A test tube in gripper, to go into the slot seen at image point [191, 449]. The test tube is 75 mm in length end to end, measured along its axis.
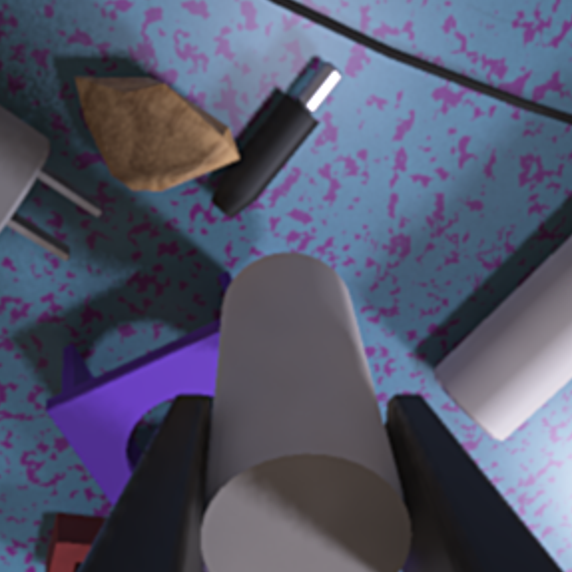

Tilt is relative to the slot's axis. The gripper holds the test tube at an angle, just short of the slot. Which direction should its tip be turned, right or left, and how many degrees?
Left, 10 degrees

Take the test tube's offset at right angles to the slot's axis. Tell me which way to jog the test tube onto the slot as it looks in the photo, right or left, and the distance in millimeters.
Left, 30.4 millimeters

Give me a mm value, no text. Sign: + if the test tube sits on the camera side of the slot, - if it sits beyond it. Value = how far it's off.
29.0

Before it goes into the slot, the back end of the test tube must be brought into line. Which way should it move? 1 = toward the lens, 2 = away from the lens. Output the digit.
2

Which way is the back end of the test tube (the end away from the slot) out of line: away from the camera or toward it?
Toward it

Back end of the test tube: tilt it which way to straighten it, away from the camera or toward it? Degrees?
Away from the camera, 6°
